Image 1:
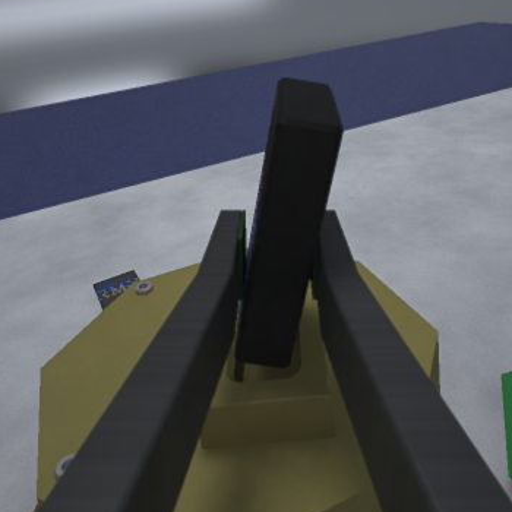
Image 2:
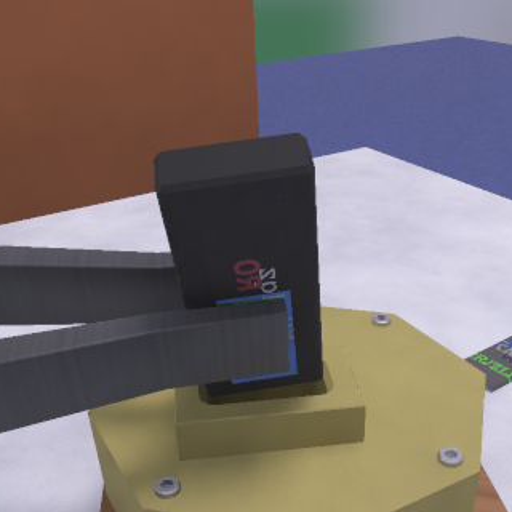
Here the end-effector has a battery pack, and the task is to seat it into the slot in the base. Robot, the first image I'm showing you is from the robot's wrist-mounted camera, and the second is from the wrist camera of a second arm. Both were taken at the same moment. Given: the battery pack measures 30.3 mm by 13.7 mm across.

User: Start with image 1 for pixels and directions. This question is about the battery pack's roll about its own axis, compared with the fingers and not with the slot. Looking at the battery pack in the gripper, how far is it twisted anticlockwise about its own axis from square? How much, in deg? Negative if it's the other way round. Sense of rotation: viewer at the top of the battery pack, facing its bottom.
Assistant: 0
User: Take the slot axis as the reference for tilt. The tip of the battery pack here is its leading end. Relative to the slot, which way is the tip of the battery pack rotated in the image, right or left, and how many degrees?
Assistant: Left, 15 degrees
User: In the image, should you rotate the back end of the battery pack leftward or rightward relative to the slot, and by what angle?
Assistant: Leftward, 15°
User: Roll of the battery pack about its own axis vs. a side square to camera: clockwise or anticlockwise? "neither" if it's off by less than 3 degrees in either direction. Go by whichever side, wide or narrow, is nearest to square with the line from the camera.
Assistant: anticlockwise
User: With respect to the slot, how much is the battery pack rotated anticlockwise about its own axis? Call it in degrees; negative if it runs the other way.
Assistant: 0
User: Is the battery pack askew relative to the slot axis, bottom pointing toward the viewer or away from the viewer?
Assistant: away
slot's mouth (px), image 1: (264, 331)
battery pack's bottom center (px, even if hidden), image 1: (263, 323)
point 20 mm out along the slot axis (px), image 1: (255, 264)
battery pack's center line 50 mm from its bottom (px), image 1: (297, 151)
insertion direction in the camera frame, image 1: [0.11, 0.96, 0.27]
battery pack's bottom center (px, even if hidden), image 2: (263, 371)
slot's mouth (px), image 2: (264, 380)
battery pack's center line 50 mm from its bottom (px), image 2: (240, 214)
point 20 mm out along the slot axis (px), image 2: (261, 312)
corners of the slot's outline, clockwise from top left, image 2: (203, 370), (319, 359), (329, 390), (205, 402)
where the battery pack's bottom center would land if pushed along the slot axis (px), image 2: (263, 380)
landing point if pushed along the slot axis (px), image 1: (264, 332)
